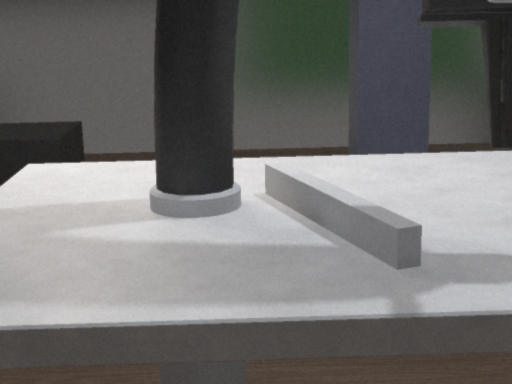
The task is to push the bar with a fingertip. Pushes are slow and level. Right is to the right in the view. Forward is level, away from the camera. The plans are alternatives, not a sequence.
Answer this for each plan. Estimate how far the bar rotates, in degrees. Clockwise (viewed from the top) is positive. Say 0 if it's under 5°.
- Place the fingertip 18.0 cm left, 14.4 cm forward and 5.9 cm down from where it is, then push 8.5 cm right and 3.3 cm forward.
28
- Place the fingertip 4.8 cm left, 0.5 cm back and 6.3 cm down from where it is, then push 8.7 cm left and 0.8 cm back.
24
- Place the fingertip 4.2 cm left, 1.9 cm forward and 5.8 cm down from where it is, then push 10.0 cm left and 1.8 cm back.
26
